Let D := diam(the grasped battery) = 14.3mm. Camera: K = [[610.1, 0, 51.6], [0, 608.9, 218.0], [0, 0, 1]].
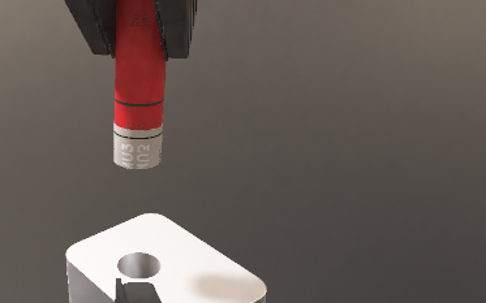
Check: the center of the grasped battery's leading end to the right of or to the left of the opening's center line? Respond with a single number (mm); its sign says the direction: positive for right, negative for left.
-0.8
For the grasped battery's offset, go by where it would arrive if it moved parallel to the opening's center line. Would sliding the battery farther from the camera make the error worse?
No
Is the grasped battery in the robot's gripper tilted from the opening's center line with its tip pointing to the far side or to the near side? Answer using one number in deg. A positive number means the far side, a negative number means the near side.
-6
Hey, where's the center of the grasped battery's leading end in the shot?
(137, 161)
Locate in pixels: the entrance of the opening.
(139, 265)
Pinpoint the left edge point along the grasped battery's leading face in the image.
(113, 160)
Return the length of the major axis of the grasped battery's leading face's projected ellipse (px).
47
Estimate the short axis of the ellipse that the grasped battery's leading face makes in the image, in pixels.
18
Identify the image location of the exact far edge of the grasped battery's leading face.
(137, 152)
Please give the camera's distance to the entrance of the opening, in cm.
21.3 cm
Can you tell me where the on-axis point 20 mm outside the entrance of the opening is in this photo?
(139, 217)
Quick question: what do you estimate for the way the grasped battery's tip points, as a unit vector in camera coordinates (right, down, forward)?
[0.03, 0.89, 0.46]
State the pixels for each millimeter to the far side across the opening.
1.8
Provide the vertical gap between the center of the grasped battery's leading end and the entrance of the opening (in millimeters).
41.5
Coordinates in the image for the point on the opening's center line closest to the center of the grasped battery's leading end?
(139, 159)
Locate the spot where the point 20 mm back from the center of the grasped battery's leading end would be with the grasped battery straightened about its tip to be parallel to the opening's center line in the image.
(137, 99)
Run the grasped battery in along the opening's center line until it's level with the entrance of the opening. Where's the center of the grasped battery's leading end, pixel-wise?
(136, 267)
